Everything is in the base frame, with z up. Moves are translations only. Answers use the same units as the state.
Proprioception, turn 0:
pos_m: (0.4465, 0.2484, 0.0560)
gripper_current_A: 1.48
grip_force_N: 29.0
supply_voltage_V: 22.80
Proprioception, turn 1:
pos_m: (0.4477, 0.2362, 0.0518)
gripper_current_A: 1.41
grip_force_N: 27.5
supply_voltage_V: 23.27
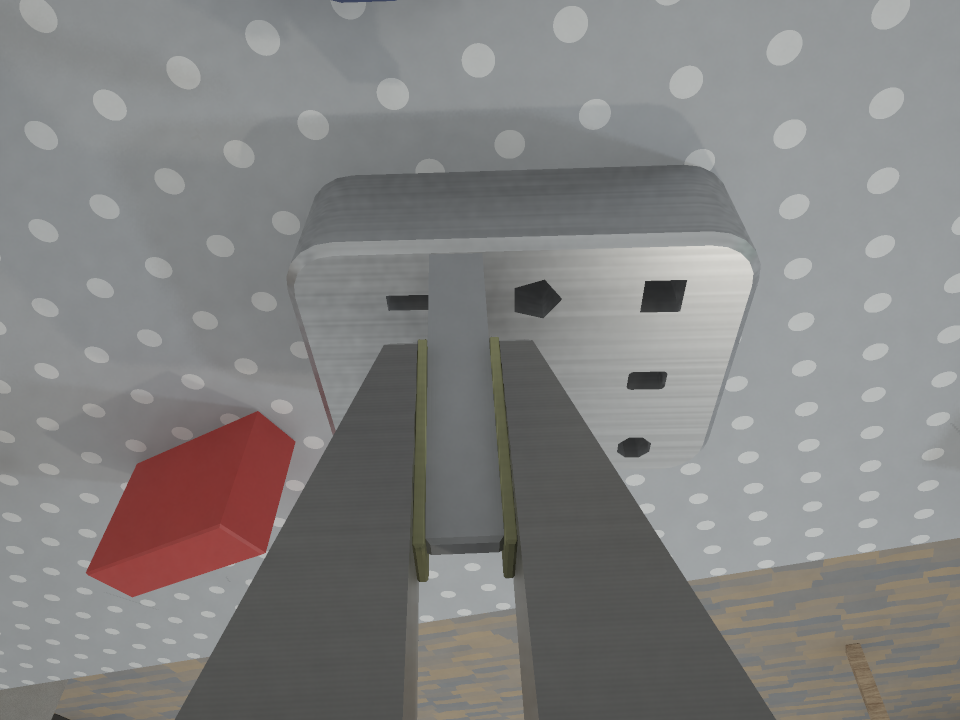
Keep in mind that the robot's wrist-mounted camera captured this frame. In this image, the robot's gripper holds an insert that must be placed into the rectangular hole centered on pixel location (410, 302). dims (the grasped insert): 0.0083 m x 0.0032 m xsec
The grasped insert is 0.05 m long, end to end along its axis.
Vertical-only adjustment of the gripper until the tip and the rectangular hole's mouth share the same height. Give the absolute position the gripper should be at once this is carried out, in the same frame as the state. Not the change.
(0.4477, 0.2362, 0.0448)
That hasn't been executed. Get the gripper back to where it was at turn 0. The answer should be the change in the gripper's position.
(-0.0012, 0.0122, 0.0042)
